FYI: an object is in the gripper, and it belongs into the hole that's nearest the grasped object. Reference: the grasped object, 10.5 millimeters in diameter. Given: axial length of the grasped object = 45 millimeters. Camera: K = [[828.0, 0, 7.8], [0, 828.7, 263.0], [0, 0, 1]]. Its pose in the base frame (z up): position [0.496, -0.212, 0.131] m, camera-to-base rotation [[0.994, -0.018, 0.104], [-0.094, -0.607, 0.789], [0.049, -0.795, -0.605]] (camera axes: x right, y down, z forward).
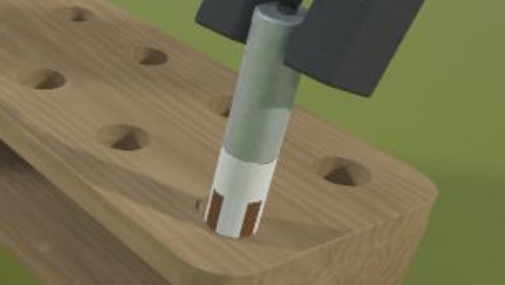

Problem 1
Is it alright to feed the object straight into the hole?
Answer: No. Shift the object 1.3 mm to the left and 5.1 mm away from the viewer. Then guide it straight in.

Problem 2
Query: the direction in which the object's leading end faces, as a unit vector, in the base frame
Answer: [-0.01, 0.00, -1.00]

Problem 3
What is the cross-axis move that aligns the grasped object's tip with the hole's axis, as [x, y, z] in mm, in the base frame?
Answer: [1.0, 5.2, 0.0]
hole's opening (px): x=227, y=210
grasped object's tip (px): x=230, y=224
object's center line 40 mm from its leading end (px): x=280, y=34
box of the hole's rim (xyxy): [195, 193, 258, 228]
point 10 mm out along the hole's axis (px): x=237, y=169
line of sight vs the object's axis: 58 degrees

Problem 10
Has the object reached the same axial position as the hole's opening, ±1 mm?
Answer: yes
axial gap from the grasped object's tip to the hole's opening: 0.2 mm
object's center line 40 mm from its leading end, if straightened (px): x=279, y=34
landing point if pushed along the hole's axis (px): x=230, y=225
